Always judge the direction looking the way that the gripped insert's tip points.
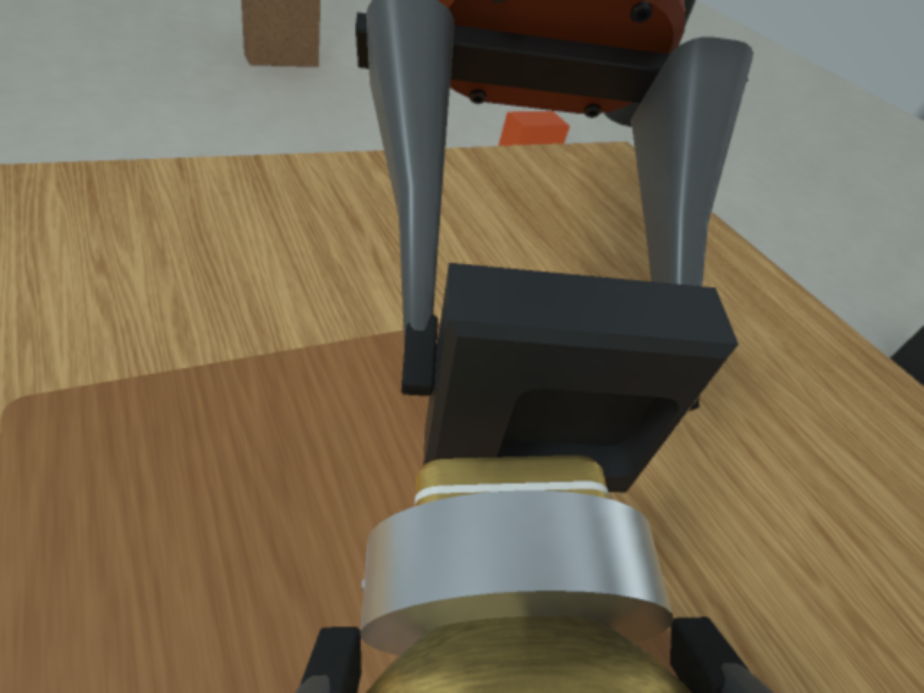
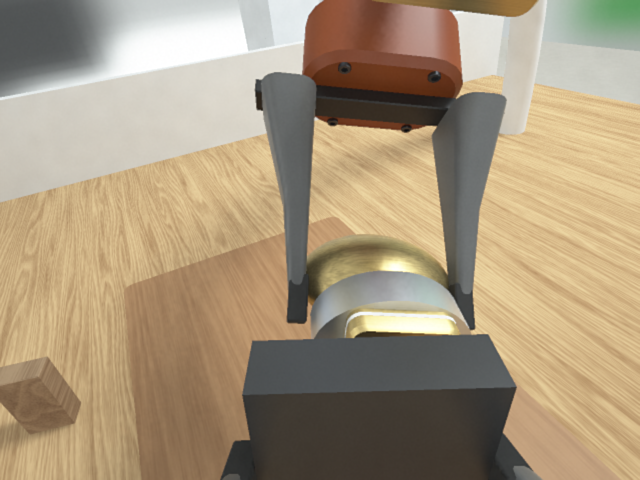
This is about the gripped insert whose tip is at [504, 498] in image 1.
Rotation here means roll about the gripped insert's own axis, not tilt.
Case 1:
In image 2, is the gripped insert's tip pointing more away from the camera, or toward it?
Toward
